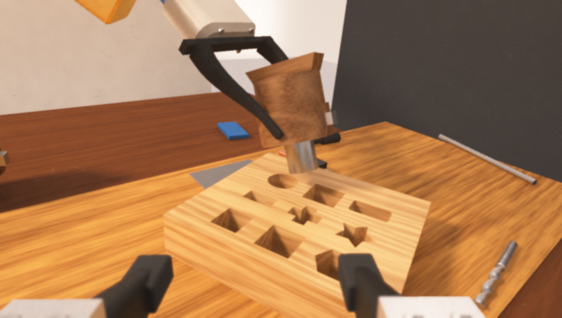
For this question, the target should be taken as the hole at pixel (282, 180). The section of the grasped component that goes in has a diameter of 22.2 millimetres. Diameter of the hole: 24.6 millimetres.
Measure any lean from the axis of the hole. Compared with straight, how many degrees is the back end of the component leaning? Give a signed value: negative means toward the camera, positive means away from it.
+17°

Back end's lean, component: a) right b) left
b

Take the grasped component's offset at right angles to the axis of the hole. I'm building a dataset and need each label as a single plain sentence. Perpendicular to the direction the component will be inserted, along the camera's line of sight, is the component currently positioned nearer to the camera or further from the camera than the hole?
It is positioned nearer to the camera.

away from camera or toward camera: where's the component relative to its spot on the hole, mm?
toward camera, 9.5 mm

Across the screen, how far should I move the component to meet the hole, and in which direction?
15.1 mm to the left
